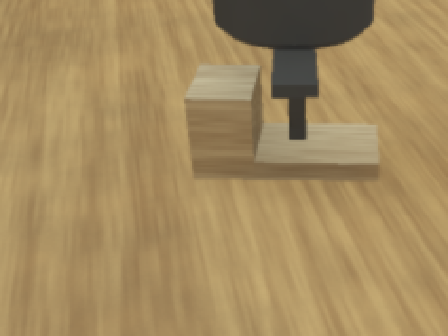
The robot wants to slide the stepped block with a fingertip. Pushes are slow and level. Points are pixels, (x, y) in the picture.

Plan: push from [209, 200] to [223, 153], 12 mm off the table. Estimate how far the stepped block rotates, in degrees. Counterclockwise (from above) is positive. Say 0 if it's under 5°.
-21
